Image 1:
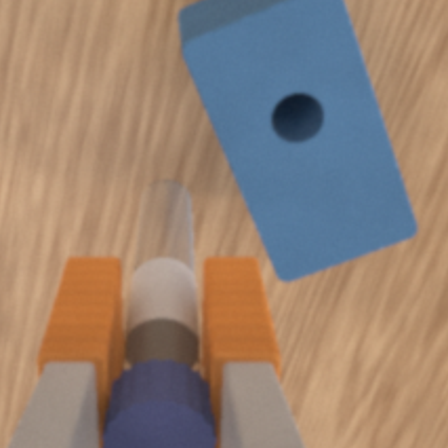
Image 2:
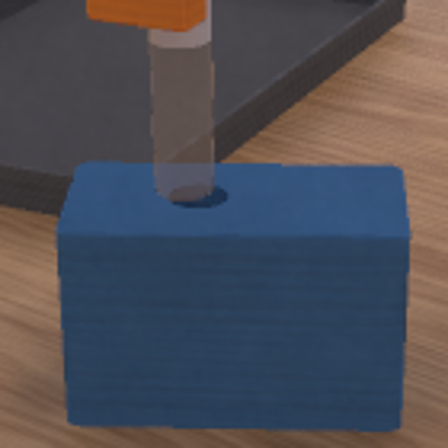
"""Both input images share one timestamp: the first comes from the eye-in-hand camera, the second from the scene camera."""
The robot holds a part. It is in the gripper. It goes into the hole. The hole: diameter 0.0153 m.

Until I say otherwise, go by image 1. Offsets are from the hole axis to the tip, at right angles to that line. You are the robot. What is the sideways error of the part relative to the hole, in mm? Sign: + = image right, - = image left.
-40.8 mm
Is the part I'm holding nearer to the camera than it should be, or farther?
It's farther than it should be.
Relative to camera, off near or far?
Far
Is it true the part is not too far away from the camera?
No
